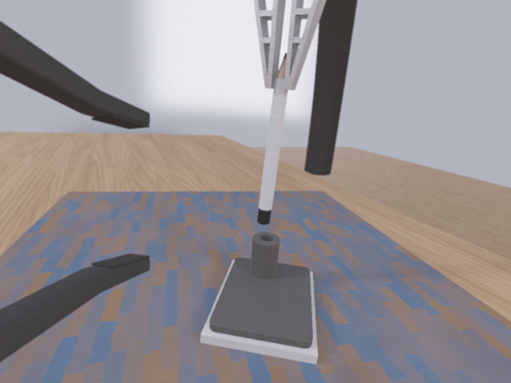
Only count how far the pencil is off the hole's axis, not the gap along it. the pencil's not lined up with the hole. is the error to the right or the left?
to the left
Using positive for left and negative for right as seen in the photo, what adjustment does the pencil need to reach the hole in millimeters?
-3.6 mm
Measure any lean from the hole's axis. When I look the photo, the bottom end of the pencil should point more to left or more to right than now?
right
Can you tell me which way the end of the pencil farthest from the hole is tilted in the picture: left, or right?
Right
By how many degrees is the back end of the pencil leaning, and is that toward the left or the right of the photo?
2.0°, toward the right.
